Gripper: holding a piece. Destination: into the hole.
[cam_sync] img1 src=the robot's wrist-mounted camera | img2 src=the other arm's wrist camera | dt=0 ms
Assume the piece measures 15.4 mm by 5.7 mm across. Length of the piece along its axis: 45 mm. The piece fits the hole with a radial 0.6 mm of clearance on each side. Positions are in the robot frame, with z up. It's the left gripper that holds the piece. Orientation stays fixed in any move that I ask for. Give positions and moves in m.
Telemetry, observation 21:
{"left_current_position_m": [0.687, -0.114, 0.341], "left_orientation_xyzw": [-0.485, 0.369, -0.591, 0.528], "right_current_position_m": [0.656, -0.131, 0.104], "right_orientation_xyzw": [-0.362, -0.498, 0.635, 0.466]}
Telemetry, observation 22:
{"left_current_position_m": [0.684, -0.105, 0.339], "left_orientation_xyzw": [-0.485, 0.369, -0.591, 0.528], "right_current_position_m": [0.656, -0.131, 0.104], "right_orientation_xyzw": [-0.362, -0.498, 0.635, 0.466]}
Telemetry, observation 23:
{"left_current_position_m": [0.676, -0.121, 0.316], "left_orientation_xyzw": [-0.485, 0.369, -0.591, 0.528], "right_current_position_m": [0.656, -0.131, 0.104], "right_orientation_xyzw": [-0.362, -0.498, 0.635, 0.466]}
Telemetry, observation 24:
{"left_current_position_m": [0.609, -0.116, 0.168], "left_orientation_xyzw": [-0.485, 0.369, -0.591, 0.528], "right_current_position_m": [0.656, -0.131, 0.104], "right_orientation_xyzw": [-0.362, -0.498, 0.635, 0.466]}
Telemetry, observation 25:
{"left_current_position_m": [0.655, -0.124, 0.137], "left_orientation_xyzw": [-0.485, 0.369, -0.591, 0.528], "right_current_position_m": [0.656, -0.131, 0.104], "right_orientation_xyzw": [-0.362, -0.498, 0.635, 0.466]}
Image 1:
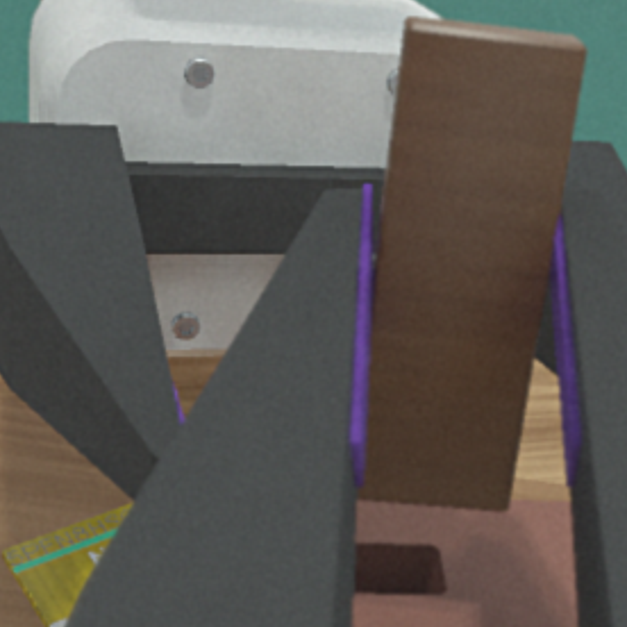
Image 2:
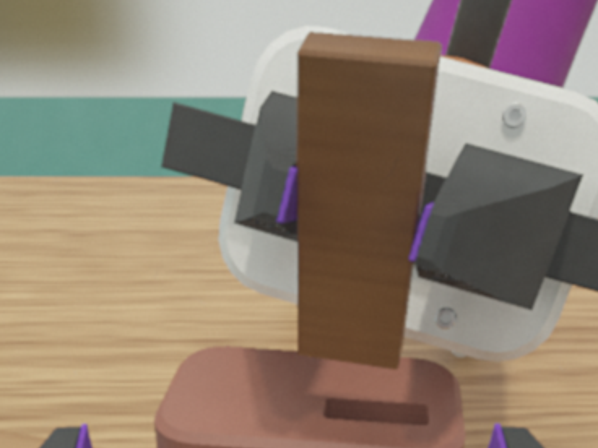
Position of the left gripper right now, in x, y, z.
[0.655, -0.124, 0.137]
